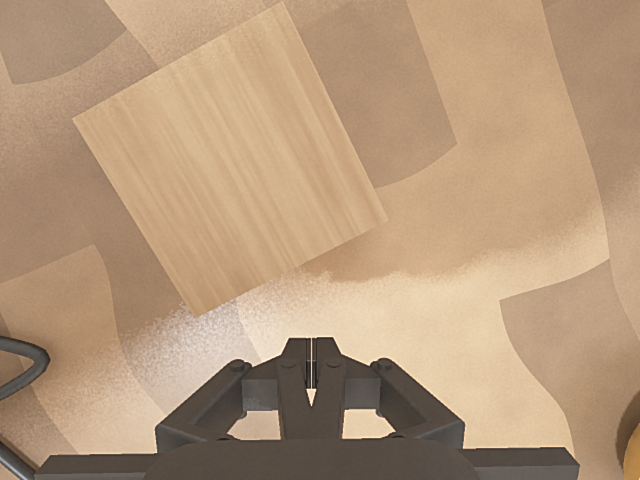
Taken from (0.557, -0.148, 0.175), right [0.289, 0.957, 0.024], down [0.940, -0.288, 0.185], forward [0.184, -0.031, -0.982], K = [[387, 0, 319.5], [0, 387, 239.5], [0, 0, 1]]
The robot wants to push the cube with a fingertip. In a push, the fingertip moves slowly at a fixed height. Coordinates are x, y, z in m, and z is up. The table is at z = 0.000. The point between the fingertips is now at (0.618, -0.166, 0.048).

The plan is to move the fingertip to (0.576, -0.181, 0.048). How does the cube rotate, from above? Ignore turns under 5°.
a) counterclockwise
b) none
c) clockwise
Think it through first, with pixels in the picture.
The push goes from (311, 350) to (229, 251).
In the picture, it goes mostly up.
The center of mass is at (252, 170). Projected to the push's height, it's at (245, 170).
The push's line passes left of the center of mass.
Pushing up, left of the center of mass, turns it clockwise.
Answer: c
